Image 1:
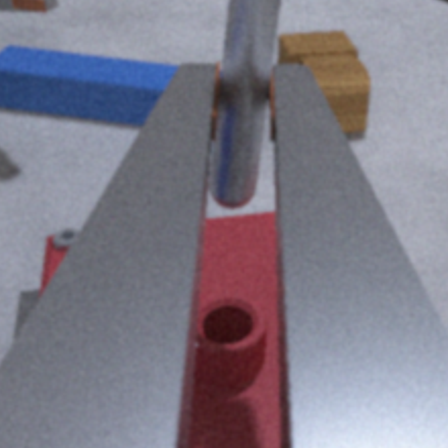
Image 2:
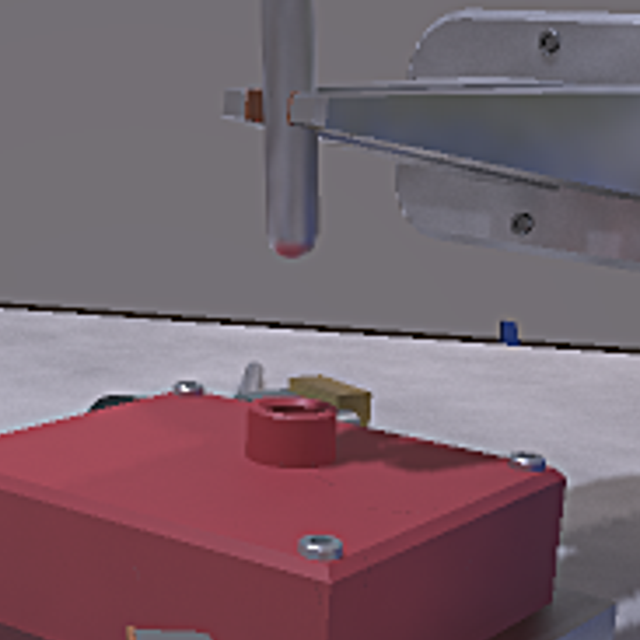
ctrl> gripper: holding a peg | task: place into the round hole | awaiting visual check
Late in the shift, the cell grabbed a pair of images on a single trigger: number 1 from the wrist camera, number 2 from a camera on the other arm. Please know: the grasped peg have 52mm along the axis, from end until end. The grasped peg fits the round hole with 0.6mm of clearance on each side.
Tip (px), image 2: (293, 257)
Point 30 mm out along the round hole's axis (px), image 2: (304, 237)
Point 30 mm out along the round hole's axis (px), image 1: (230, 197)

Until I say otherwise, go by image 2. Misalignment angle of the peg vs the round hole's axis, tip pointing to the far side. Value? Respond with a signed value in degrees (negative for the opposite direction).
-1.6
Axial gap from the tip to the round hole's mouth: 27 mm

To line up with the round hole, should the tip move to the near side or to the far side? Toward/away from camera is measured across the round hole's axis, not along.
Far side
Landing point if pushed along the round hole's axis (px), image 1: (228, 311)

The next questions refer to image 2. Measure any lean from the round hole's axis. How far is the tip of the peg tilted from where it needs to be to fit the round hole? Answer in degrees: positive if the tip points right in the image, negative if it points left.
+4.9°

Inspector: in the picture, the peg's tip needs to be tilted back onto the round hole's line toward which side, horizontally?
Left
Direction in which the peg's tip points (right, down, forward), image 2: [0.05, 0.97, 0.25]
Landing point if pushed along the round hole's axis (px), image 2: (283, 407)
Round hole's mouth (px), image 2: (293, 406)
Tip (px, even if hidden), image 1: (230, 204)
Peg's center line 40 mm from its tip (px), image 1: (253, 12)
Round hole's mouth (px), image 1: (227, 320)

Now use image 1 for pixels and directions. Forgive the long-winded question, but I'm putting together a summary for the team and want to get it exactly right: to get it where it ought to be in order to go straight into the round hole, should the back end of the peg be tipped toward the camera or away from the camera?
Toward

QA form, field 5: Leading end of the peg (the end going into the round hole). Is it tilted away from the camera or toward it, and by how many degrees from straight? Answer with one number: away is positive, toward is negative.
-2.1°
